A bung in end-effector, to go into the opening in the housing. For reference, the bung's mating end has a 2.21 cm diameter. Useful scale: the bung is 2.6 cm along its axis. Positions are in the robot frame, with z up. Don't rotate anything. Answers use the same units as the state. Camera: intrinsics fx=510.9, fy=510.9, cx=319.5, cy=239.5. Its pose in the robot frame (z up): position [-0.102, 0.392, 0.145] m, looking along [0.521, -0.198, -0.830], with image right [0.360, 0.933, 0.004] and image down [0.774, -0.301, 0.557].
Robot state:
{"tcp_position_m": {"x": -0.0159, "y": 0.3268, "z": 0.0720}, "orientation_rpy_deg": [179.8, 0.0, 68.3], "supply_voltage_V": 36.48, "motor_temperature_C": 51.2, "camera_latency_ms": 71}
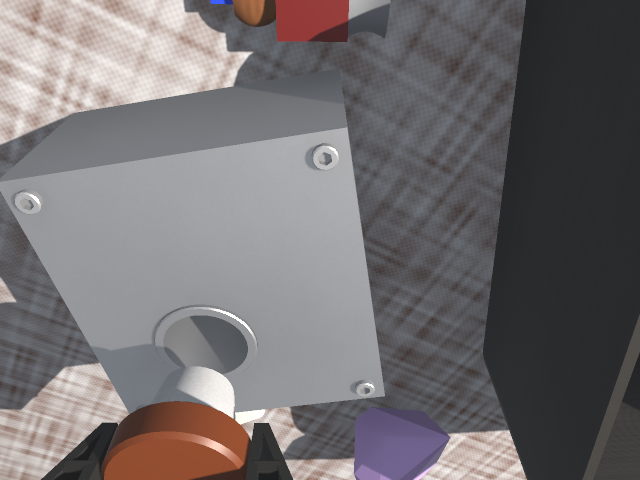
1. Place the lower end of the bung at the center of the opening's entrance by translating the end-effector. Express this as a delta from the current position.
{"x": -0.0019, "y": 0.0004, "z": -0.0141}
